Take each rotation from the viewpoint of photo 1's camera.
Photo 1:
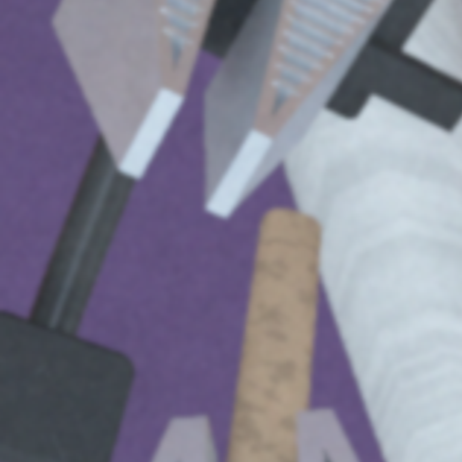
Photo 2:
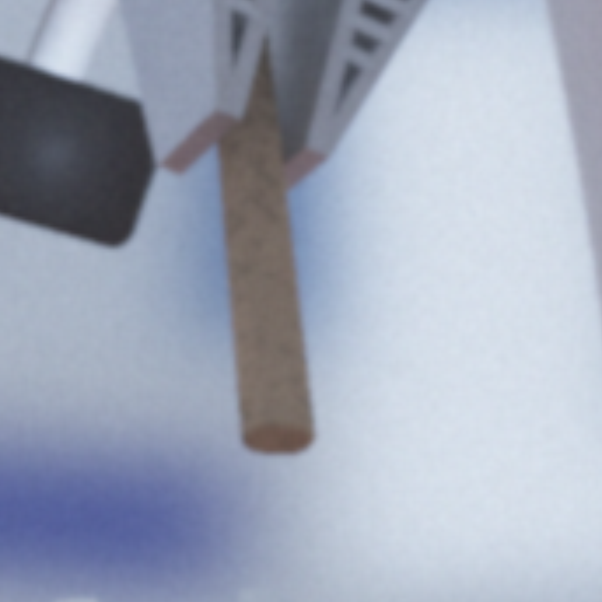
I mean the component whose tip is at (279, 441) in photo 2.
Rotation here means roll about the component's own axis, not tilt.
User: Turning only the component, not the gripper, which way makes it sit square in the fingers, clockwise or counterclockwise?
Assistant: Counterclockwise

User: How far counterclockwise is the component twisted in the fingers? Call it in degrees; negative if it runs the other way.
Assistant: -17
